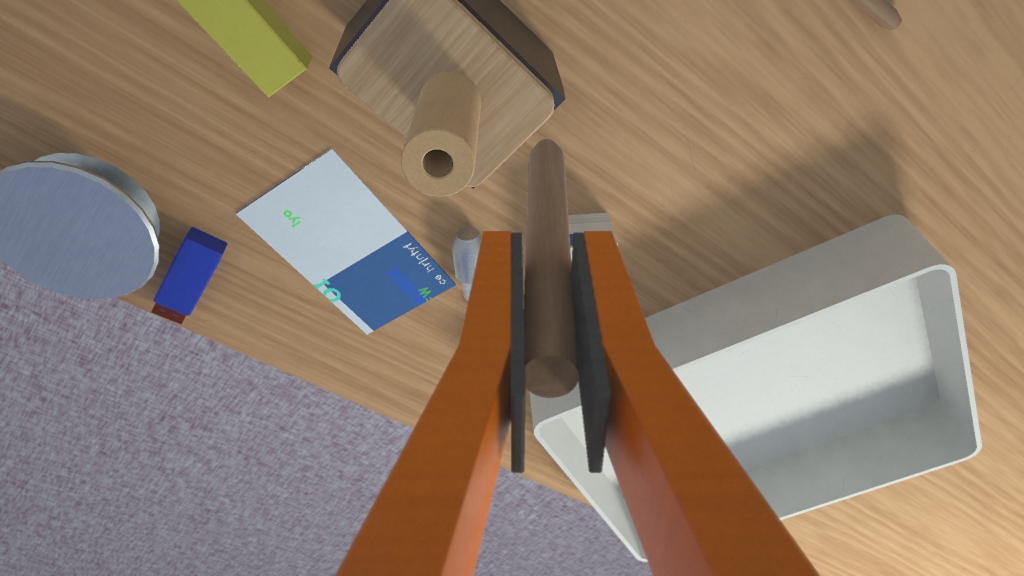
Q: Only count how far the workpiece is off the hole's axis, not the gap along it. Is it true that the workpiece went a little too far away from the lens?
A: No

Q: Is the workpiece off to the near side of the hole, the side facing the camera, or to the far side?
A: near

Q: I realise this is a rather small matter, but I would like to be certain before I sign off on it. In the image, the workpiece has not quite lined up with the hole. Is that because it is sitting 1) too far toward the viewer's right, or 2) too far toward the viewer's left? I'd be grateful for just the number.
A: 1

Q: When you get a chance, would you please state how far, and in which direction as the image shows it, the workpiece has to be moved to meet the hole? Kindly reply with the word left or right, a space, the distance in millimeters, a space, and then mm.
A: left 25.1 mm

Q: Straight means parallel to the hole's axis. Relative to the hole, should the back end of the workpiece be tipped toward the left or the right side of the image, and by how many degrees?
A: Toward the right side, 2 degrees
